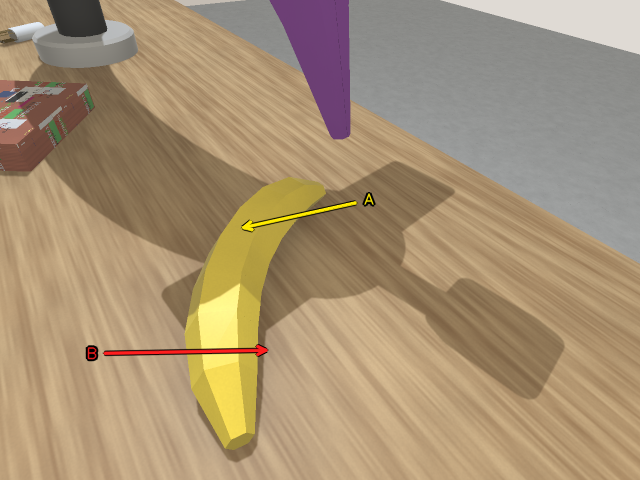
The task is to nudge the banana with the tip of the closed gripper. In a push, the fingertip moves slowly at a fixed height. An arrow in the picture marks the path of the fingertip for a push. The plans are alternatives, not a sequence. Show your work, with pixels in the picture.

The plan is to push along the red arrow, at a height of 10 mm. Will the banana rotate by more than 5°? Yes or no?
Center of mass: (251, 261)
Path: (105, 353) to (265, 350)
Looking along the push, its line passes 44 mm right of the center of mass.
Pushing on the right turns it counterclockwise.
Answer: Yes

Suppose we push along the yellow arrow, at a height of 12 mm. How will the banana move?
Center of mass: (251, 261)
Path: (355, 202) to (243, 227)
Looking along the push, its line passes 23 mm right of the center of mass.
Pushing on the right turns it counterclockwise.
Answer: It slides, and turns counterclockwise by about 25° (seen from above).
